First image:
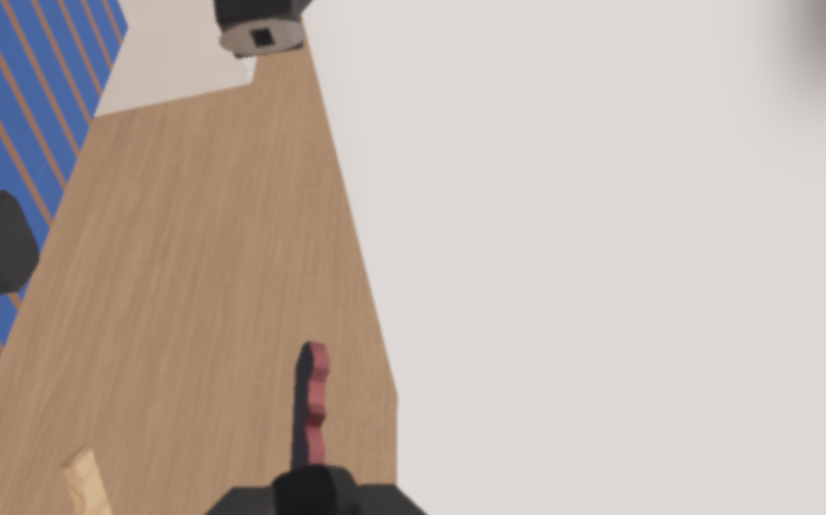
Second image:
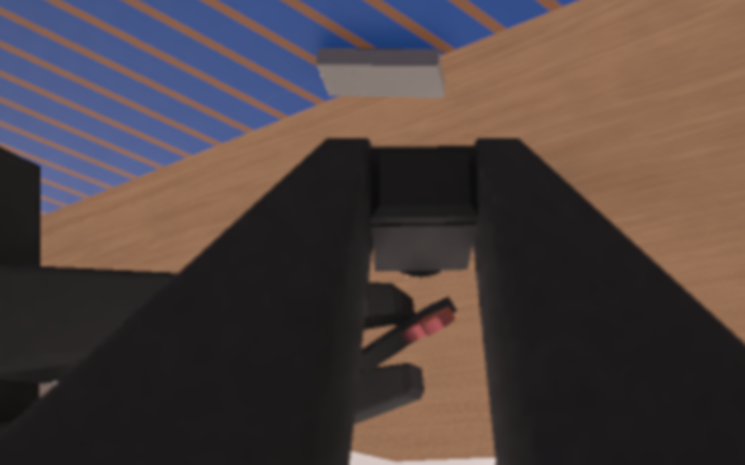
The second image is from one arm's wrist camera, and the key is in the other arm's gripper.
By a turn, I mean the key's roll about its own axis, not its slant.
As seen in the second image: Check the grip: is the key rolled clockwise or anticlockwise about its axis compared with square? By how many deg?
28 degrees anticlockwise
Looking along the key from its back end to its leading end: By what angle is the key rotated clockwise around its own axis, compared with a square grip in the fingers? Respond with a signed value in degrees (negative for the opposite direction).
28
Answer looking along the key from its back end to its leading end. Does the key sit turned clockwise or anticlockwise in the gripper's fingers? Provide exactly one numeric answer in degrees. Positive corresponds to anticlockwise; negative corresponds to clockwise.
-28
